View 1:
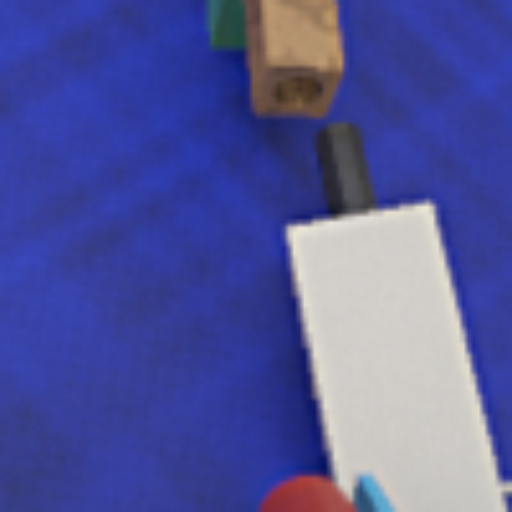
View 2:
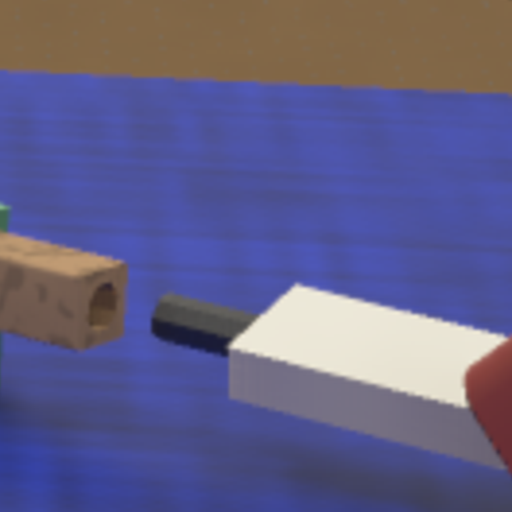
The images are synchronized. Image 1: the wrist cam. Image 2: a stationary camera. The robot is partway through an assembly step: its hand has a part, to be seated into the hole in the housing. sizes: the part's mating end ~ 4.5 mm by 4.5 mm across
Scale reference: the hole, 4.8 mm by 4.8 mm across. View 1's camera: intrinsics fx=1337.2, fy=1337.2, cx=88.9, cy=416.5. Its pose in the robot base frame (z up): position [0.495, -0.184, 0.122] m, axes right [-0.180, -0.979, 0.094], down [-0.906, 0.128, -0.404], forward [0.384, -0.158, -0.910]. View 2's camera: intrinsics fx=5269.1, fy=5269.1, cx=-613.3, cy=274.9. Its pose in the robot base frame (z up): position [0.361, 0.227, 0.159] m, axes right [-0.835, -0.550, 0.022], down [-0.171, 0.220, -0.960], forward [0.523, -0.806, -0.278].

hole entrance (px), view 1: (297, 92)
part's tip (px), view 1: (336, 134)
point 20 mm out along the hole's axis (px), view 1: (313, 261)
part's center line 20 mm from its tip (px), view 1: (375, 311)
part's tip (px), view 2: (162, 315)
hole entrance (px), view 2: (102, 307)
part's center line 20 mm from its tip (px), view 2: (345, 362)
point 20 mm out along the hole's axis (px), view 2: (273, 350)
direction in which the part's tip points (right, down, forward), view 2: [-0.80, -0.22, 0.56]
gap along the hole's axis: 4.5 mm
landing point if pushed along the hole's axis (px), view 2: (124, 306)
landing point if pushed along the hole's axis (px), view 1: (332, 98)
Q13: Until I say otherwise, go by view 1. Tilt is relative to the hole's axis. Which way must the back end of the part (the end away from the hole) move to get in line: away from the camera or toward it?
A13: Toward it
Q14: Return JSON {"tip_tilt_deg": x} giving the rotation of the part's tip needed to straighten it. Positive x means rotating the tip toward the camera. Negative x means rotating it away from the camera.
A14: {"tip_tilt_deg": -4}
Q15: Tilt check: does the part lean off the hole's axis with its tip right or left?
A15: left
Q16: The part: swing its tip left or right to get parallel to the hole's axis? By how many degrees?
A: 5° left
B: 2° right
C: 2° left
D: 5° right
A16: D
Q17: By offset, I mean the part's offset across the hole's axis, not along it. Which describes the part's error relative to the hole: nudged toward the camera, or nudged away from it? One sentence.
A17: It's nudged away from the camera.
